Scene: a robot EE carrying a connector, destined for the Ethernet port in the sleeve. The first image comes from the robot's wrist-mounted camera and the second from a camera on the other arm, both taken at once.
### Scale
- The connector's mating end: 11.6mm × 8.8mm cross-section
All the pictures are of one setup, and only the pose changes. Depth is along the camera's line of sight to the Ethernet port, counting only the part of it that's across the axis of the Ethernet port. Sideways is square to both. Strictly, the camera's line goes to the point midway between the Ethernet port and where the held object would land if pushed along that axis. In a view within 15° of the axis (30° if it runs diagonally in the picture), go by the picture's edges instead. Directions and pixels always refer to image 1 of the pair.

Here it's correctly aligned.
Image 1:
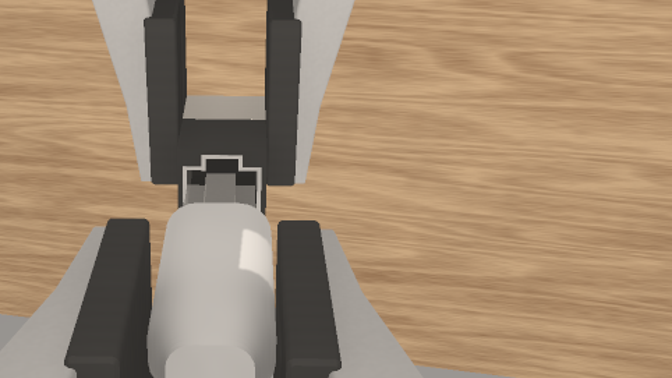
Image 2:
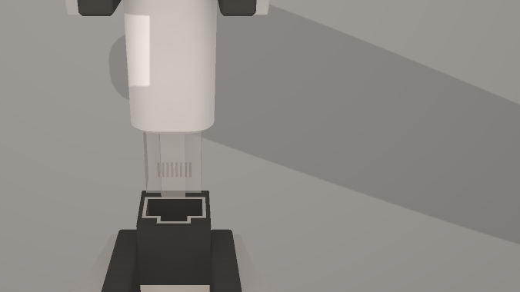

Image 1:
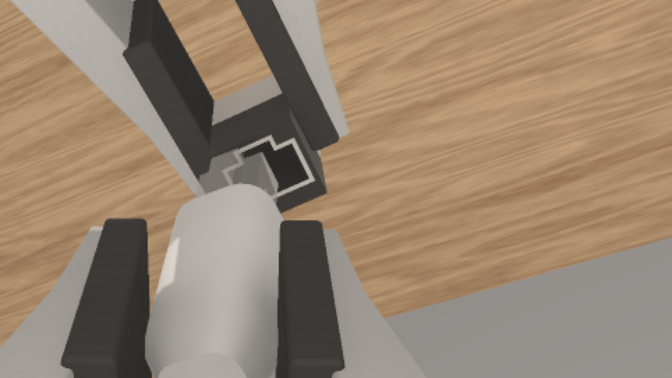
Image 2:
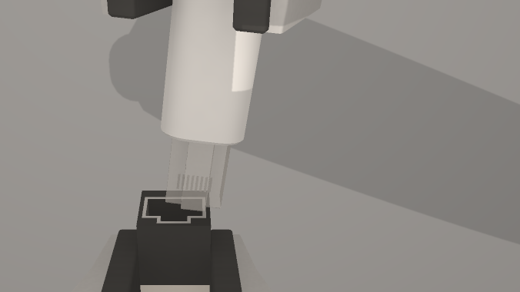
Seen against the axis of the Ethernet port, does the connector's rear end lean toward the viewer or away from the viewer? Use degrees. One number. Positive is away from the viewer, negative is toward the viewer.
+7

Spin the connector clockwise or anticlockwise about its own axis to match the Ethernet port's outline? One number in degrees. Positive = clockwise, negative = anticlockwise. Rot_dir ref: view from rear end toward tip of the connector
-1
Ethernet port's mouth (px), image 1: (268, 175)
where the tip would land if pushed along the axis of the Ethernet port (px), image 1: (239, 169)

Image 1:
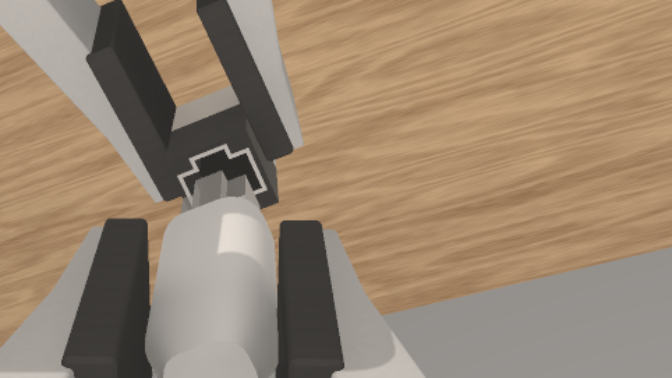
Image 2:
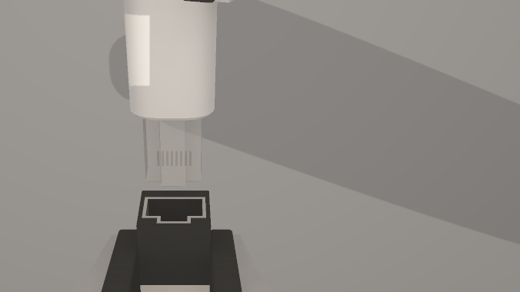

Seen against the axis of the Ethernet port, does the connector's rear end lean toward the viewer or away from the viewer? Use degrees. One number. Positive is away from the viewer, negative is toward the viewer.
0

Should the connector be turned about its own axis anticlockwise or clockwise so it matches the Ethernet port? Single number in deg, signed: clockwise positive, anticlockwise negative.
0
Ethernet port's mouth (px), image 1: (222, 182)
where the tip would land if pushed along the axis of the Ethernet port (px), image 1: (222, 183)

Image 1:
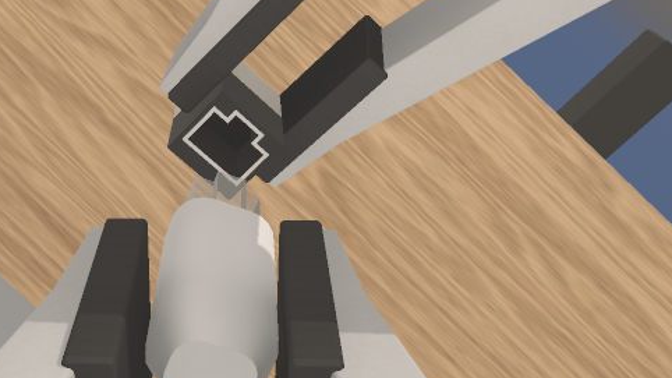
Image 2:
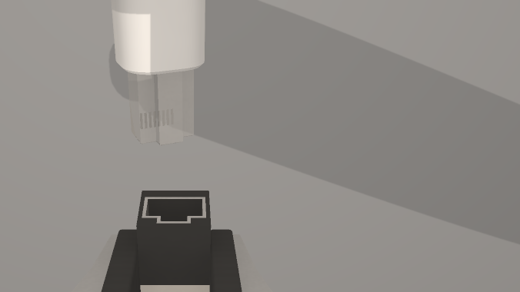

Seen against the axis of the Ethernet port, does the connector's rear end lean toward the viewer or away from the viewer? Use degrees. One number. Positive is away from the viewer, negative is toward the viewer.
0

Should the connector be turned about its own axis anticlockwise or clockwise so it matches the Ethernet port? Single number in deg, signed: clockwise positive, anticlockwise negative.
+22
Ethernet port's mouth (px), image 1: (225, 147)
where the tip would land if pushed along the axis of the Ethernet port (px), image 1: (223, 167)

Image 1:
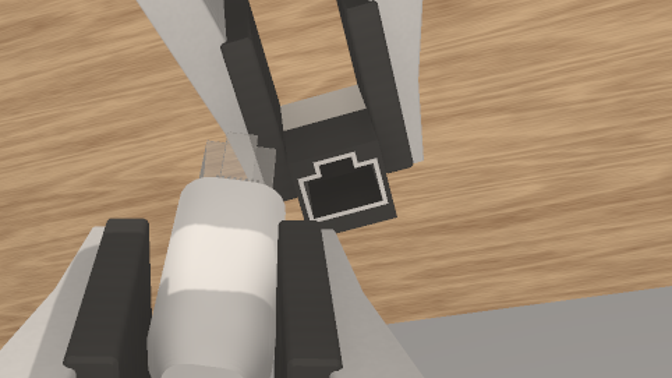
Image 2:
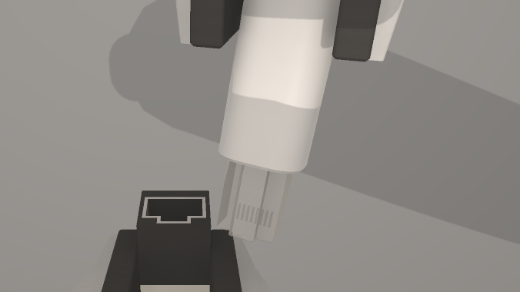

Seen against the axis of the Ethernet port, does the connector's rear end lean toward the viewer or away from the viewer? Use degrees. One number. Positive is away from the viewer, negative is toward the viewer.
+11

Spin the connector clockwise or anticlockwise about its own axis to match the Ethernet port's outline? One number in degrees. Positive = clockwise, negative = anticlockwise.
-22
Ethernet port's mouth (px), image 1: (343, 191)
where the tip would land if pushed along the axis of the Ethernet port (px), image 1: (239, 157)

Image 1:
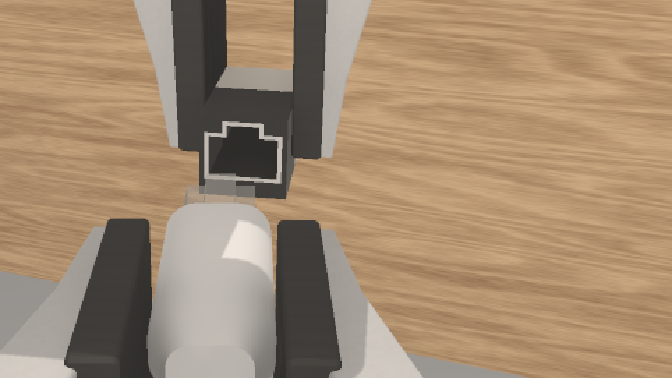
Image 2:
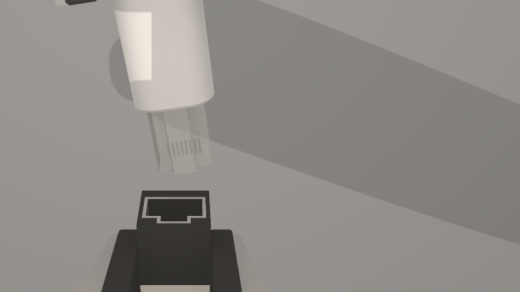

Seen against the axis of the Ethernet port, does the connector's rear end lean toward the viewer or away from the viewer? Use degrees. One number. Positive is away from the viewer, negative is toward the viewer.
-3

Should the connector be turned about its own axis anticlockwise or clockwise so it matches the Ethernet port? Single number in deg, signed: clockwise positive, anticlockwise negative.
0
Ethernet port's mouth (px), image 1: (242, 157)
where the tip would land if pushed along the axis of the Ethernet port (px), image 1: (229, 183)
